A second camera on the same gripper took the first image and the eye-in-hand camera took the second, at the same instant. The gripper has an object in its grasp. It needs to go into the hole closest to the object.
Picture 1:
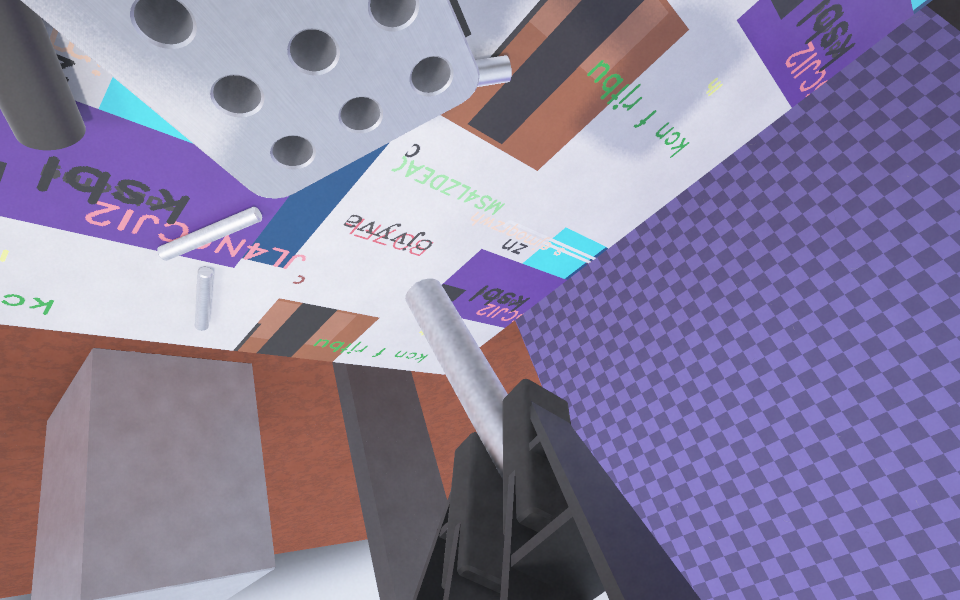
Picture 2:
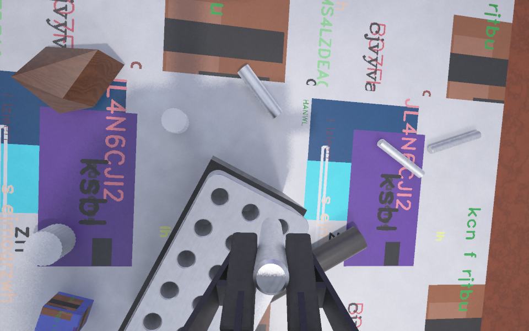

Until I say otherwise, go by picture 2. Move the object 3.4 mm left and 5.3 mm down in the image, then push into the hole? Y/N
No. Tilt the object's rear end 10 degrees right and 4 degrees down in the image, pivoting on its leading end. Then make that move, and push it straight in.
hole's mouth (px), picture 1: (361, 115)
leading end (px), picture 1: (421, 290)
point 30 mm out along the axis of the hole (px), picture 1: (387, 199)
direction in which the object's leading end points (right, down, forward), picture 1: [-0.46, -0.71, 0.54]
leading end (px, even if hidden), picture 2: (271, 226)
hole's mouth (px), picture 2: (250, 212)
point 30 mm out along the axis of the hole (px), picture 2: (256, 225)
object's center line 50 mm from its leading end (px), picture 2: (271, 265)
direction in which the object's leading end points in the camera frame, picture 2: [0.03, 0.00, 1.00]
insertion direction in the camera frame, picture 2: [-0.15, -0.06, 0.99]
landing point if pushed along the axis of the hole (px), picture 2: (256, 203)
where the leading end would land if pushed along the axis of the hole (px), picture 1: (371, 132)
